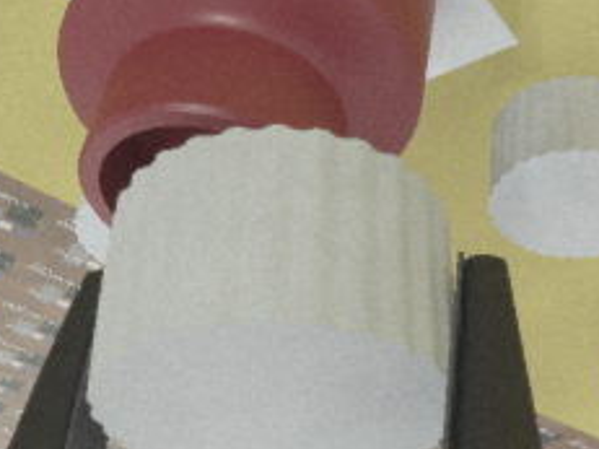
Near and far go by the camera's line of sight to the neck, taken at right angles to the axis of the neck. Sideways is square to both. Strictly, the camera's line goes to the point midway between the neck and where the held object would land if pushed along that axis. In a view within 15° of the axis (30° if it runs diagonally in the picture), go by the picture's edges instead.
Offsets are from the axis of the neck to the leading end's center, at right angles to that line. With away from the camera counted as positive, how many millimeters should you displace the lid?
9.6 mm
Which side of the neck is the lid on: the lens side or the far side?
the lens side
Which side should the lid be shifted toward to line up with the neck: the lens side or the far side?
the far side
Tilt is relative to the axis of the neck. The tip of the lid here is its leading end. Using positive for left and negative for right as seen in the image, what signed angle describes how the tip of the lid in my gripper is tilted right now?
6°
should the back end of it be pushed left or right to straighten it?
left
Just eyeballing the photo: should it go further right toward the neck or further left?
It should go further left.
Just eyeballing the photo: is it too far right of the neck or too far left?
It's too far right.
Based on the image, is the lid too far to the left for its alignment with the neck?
No
